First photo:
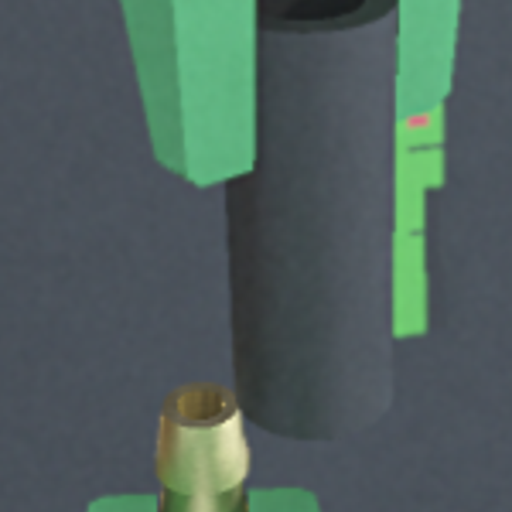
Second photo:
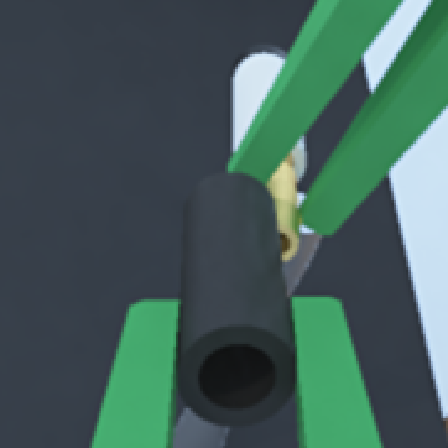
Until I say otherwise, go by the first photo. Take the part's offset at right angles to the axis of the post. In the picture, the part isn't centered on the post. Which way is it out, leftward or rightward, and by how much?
Rightward, 10 mm
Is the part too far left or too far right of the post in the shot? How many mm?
Right, 10 mm
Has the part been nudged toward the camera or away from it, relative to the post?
Toward it
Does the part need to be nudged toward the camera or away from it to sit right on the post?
Away from it
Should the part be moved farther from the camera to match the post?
Yes
